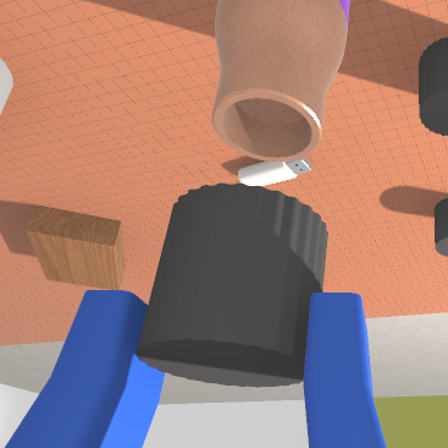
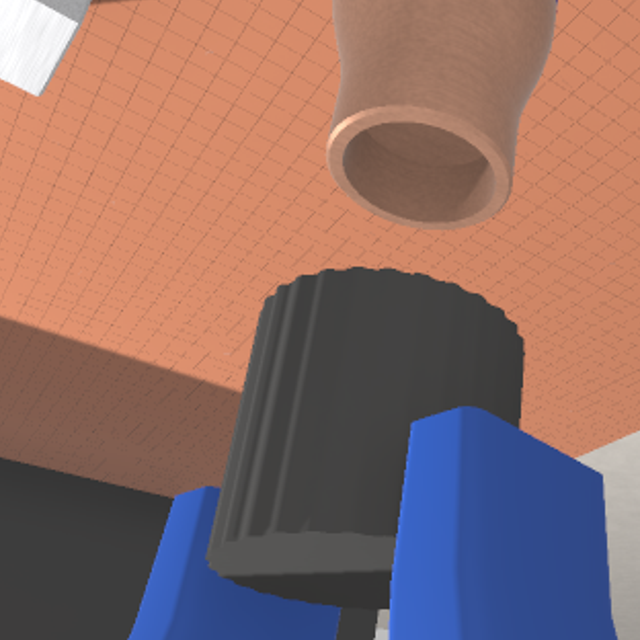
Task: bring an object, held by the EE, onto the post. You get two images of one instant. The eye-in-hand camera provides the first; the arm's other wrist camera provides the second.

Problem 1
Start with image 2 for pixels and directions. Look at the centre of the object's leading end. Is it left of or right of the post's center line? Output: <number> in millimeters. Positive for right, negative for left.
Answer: 0.2

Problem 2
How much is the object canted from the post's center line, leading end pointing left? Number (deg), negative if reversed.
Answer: 1
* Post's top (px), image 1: (267, 130)
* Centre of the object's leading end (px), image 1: (252, 227)
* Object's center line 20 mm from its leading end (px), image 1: (237, 311)
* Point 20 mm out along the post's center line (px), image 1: (257, 199)
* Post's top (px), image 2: (420, 176)
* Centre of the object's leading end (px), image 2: (395, 340)
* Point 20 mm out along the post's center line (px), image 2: (401, 293)
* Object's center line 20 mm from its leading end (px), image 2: (375, 484)
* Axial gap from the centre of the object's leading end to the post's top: 27.3 mm
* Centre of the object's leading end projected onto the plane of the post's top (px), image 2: (421, 176)
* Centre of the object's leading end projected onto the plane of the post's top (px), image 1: (266, 129)
